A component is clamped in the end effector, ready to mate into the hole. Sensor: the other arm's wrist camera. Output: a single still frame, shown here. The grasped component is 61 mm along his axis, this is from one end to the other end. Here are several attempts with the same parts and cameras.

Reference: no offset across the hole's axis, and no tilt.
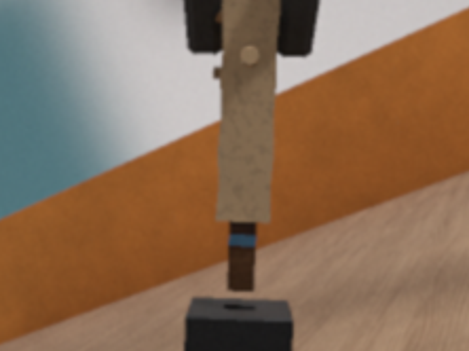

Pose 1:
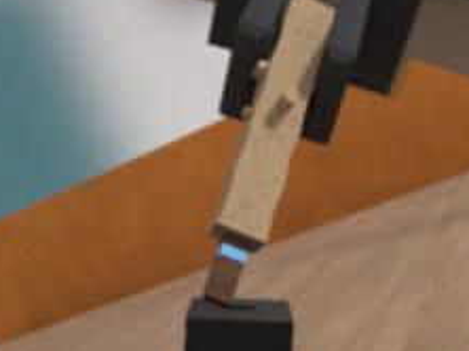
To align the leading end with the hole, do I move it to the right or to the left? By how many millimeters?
right, 3.9 mm
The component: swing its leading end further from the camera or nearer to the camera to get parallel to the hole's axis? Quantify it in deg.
further, 32 degrees
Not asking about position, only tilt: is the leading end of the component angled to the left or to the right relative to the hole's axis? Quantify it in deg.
left, 14 degrees
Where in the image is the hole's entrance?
(239, 307)
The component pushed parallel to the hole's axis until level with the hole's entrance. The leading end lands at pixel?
(215, 310)
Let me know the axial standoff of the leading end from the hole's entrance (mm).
1.5 mm

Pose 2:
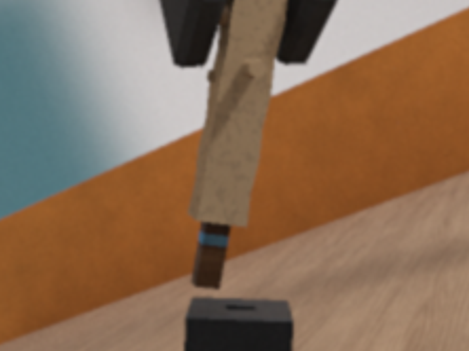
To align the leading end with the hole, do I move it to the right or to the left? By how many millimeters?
right, 6.0 mm
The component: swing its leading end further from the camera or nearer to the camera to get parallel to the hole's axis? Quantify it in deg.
nearer, 3 degrees
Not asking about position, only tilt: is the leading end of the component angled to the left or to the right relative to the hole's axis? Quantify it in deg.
left, 8 degrees
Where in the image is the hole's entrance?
(239, 307)
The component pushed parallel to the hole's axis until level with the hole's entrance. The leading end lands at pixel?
(204, 299)
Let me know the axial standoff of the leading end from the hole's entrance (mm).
2.4 mm

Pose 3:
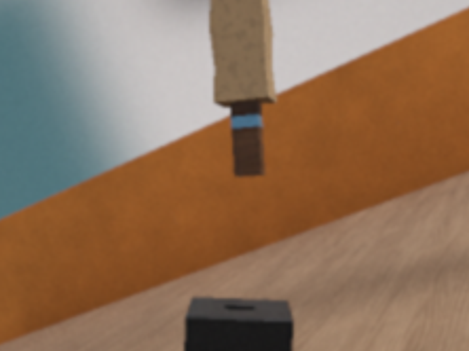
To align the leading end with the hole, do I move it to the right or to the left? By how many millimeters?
left, 0.8 mm
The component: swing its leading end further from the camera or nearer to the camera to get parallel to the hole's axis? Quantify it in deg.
further, 7 degrees
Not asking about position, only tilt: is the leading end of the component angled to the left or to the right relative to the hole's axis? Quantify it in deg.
right, 5 degrees
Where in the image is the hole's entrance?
(239, 307)
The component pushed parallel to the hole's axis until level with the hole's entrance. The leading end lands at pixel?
(244, 309)
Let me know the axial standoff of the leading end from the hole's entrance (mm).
21.7 mm

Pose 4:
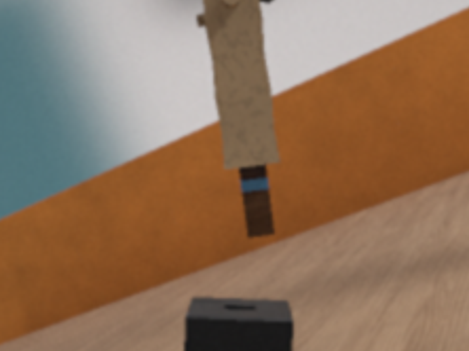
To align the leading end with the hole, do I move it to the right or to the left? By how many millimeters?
left, 3.0 mm
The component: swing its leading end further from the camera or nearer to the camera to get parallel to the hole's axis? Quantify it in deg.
nearer, 3 degrees
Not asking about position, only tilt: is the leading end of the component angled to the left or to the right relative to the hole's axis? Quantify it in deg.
right, 10 degrees
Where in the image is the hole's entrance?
(239, 307)
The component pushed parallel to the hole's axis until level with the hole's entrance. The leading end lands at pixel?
(258, 306)
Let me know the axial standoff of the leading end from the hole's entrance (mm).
12.1 mm

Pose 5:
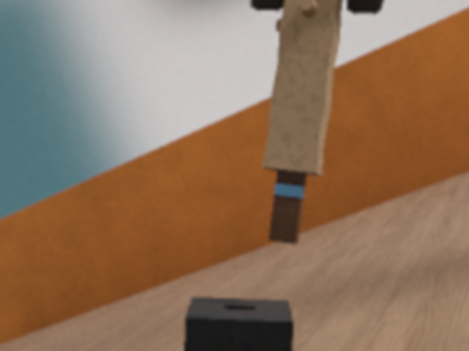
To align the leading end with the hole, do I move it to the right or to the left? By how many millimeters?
left, 6.7 mm
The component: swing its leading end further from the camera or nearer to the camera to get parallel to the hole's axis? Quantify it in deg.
further, 6 degrees
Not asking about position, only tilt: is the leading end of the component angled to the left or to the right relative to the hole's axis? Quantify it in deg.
left, 5 degrees
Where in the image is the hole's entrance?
(239, 307)
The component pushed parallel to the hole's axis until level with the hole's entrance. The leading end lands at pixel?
(280, 308)
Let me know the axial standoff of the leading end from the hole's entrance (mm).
11.0 mm

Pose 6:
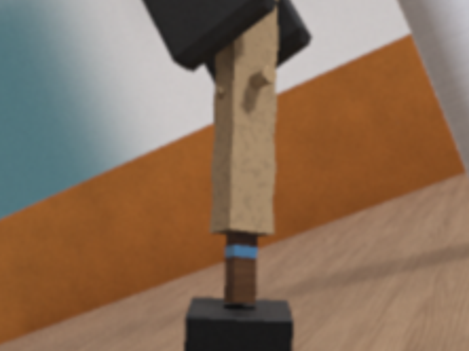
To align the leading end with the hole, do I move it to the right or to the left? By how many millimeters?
0.0 mm
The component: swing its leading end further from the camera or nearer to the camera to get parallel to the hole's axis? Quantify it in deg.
further, 15 degrees
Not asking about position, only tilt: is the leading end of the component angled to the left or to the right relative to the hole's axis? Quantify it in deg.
right, 1 degree
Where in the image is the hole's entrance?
(239, 307)
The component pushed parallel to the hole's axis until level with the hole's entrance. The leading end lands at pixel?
(239, 307)
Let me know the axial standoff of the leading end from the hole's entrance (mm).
0.7 mm

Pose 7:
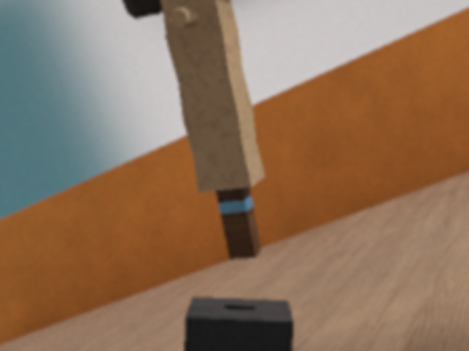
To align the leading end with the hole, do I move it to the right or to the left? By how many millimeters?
left, 0.6 mm
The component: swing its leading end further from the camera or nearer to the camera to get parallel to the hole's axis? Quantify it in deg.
nearer, 8 degrees
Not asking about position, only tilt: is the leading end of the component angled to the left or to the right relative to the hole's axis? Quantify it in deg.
right, 13 degrees
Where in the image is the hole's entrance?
(239, 307)
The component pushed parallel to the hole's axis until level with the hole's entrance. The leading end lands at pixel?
(243, 313)
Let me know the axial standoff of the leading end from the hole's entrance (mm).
9.3 mm
